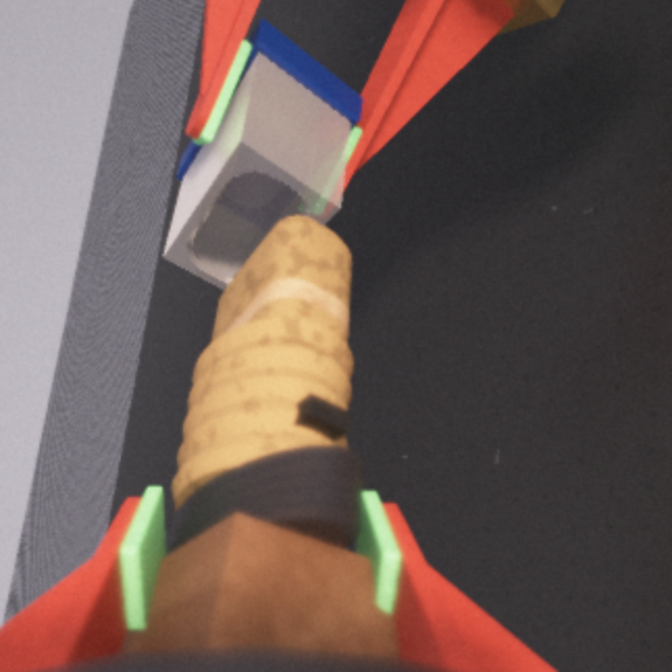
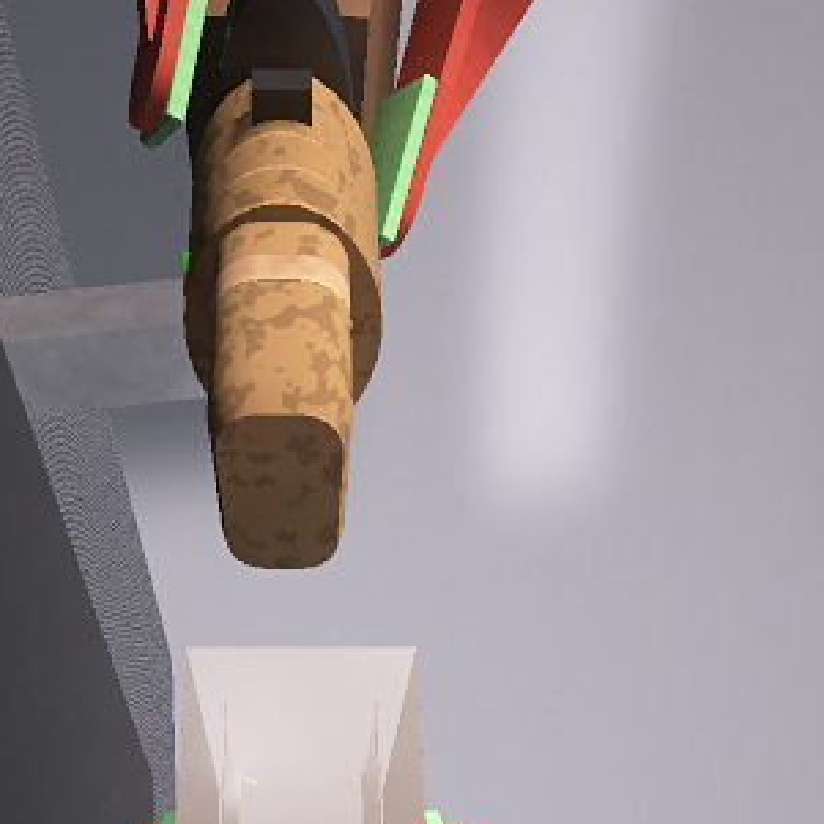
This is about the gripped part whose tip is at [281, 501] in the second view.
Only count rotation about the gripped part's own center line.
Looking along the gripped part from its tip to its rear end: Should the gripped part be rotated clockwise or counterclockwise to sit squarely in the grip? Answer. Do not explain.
clockwise
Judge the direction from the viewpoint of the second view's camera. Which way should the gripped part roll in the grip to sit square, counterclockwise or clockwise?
clockwise
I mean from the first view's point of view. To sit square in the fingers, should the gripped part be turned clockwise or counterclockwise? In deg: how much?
31.0 degrees counterclockwise
